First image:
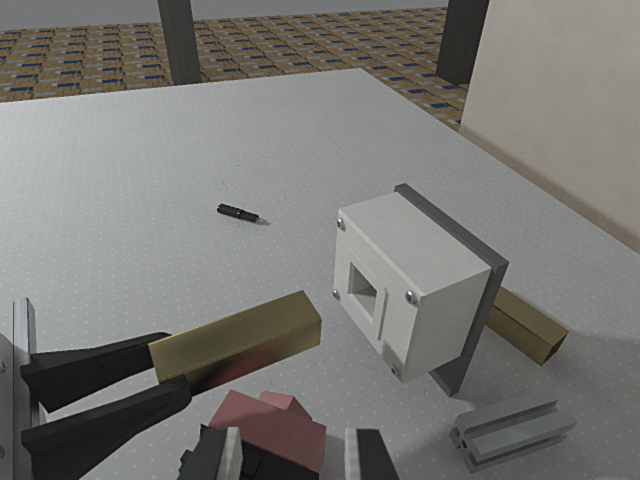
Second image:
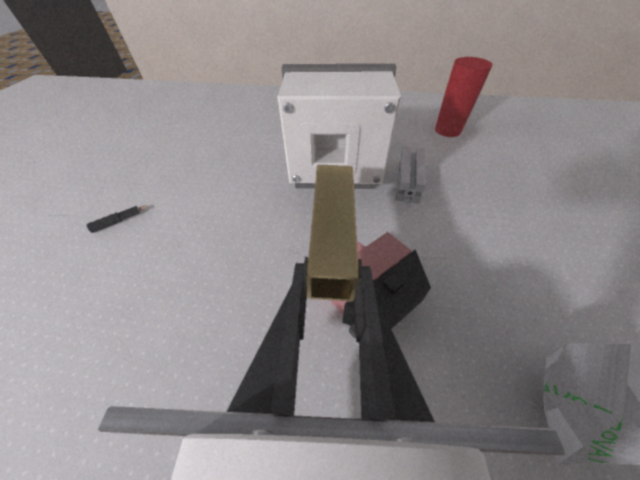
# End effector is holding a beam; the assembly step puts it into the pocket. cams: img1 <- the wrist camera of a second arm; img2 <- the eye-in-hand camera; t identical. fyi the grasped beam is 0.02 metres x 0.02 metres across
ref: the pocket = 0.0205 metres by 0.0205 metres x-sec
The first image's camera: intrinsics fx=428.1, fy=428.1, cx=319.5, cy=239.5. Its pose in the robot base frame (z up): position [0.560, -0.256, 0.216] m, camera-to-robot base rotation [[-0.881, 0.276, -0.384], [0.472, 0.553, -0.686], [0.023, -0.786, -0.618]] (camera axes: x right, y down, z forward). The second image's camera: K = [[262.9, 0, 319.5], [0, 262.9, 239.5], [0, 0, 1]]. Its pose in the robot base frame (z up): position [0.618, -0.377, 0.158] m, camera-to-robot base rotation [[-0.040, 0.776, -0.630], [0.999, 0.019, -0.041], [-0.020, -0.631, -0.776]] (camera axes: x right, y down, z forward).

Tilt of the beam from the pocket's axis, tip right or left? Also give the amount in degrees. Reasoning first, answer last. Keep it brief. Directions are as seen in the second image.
Tip at (333, 179)
50 mm back along its center line: (332, 249)
If it were straight, that would be at (333, 249)
The difference has a component of 0.8 px left
At about 2.21 px/mm, that's 0.8 / 2.21 = 0.4 mm
Its back end leans asin(0.4 / 50) = 0° that way
Final answer: 0 degrees

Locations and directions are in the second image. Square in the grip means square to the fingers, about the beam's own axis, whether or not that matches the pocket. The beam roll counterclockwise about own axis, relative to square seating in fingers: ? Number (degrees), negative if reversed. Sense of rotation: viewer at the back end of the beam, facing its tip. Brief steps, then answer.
Across its tip, its midline runs from (316, 179) to (351, 180)
Square in the fingers, that would run from (316, 179) to (351, 180)
So it's rolled about 0°
Final answer: 0

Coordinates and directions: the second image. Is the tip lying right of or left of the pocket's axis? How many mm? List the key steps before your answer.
Tip at (333, 179), pocket at (329, 150)
Gap along the axis ≈ 29.8 mm
Pushed straight in, it lands at (334, 150)
Its miss has a component of 4.6 px right
Scale that way ≈ 1.55 px/mm
Offset = 4.6 / 1.55 = 3.0 mm
Final answer: 3.0 mm right

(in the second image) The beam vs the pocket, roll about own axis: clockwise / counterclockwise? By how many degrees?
2 degrees clockwise

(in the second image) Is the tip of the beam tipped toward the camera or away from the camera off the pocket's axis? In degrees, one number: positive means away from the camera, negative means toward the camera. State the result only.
0
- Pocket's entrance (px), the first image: (361, 292)
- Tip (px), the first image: (311, 317)
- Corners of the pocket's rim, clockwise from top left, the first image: (351, 265), (374, 291), (370, 320), (349, 294)
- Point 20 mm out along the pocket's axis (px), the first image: (326, 306)
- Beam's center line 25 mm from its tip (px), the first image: (261, 336)
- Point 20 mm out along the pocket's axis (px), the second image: (329, 169)
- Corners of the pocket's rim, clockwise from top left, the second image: (313, 136), (346, 136), (344, 164), (314, 164)
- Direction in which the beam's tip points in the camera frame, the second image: [0.05, -0.78, 0.63]
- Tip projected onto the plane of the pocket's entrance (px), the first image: (364, 296)

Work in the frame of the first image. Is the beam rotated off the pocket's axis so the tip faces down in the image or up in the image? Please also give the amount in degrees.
0 degrees
